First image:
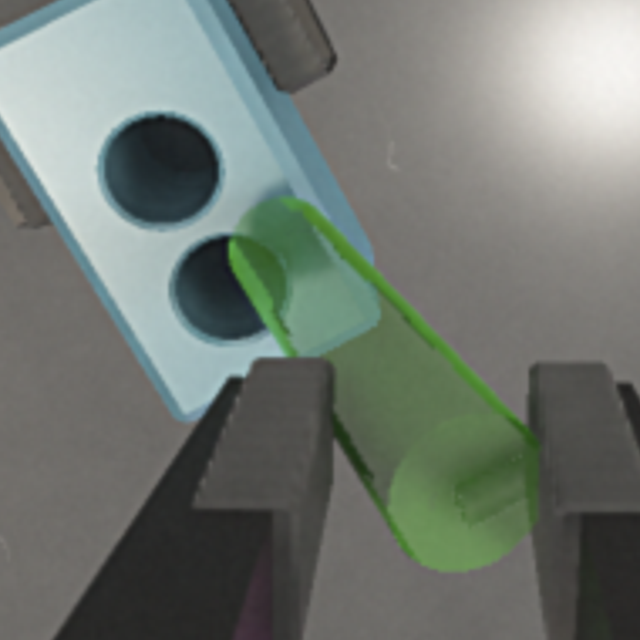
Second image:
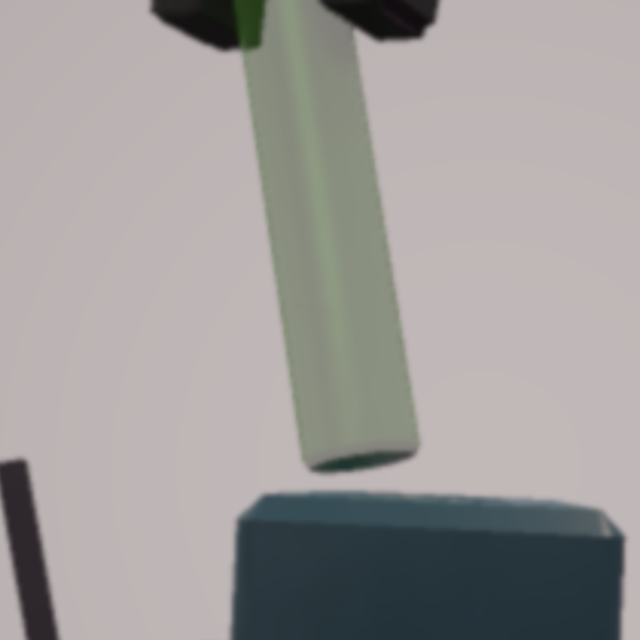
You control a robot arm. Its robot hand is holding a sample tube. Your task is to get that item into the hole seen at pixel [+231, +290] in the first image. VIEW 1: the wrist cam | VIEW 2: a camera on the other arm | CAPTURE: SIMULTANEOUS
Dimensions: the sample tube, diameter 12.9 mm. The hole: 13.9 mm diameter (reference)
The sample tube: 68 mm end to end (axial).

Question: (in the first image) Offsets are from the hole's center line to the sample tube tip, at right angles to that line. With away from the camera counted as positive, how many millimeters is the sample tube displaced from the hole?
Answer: -8 mm
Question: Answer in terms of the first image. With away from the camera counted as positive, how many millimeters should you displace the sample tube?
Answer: 8 mm
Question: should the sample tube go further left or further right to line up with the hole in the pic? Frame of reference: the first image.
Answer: further left
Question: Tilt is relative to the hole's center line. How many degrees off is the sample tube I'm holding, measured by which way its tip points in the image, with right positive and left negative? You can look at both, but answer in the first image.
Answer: -14°
